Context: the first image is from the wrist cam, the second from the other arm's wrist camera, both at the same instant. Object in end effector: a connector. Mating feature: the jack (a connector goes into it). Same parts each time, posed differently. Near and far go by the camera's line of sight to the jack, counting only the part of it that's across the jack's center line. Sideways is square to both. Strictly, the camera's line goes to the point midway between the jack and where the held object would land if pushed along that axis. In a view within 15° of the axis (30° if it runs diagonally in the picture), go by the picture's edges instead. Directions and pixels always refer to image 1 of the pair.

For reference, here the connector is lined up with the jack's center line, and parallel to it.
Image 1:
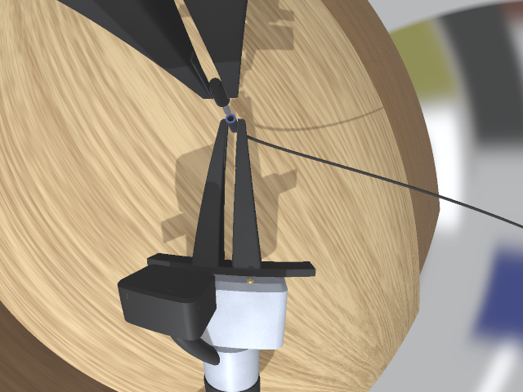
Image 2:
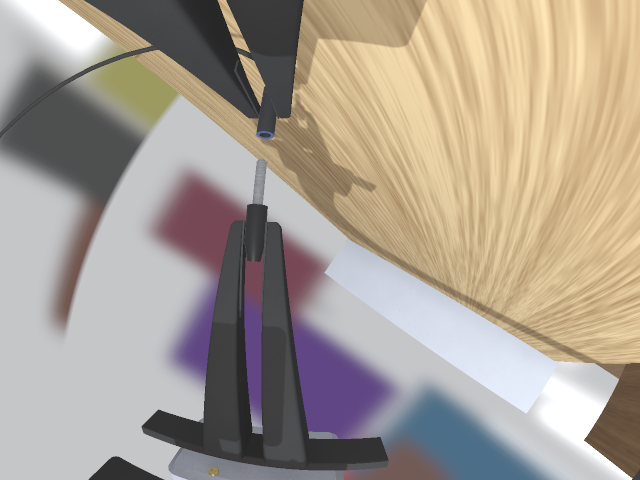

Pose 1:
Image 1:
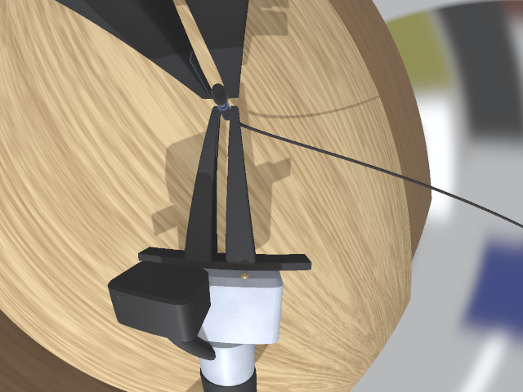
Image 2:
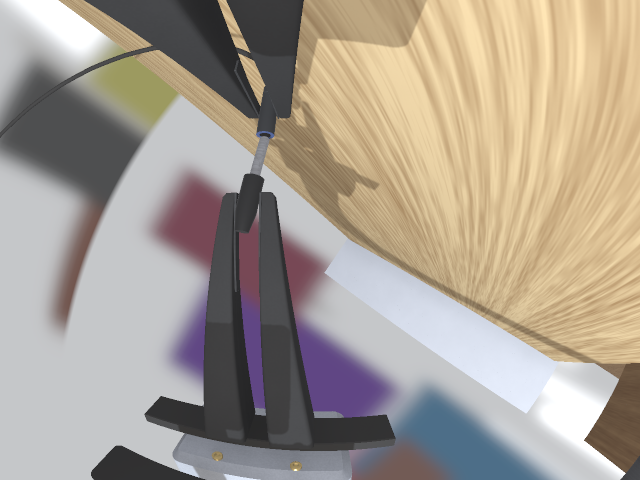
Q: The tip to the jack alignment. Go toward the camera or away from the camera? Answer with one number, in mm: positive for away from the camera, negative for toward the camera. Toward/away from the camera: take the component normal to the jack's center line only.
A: -0.1
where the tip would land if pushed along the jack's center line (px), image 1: (222, 105)
